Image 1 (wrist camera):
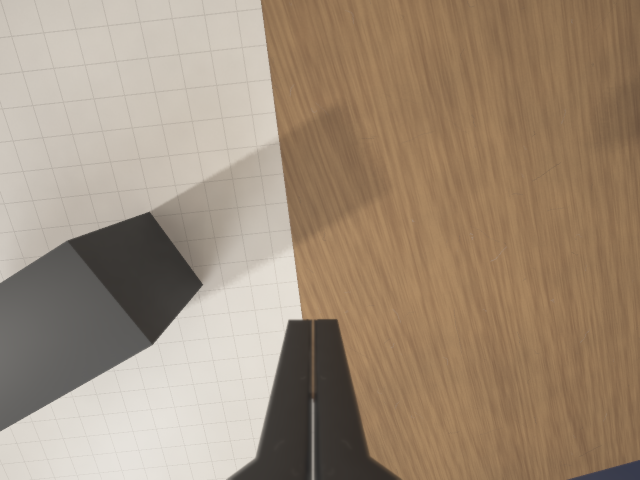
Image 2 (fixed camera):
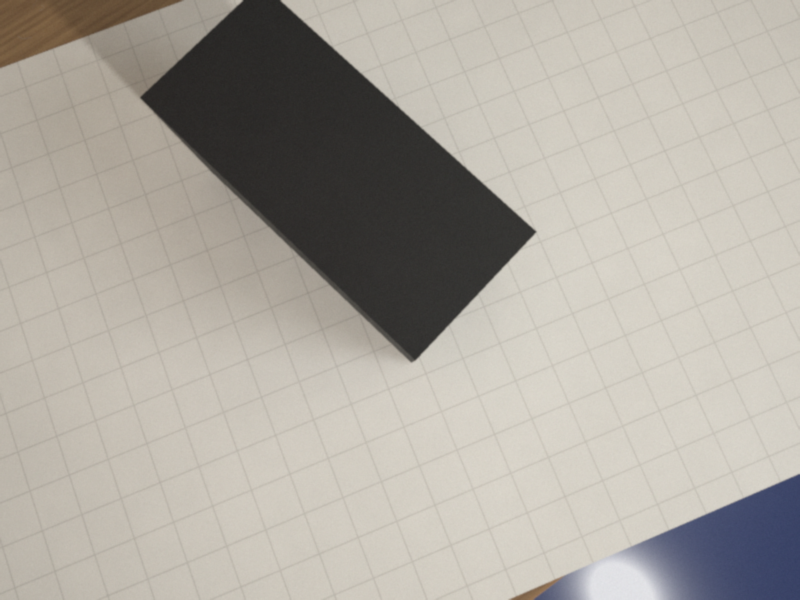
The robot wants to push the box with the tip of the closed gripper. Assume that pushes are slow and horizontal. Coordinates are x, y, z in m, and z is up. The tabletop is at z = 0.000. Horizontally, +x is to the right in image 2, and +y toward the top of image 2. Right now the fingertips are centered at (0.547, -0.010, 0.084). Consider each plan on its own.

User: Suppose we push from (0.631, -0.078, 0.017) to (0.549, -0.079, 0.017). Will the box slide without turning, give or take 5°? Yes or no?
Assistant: No

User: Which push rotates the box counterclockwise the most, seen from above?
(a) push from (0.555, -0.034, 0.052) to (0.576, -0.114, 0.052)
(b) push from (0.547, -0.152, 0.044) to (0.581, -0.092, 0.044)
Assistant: (a)

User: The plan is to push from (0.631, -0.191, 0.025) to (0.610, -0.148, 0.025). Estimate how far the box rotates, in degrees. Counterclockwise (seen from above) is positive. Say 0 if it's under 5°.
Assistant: 0
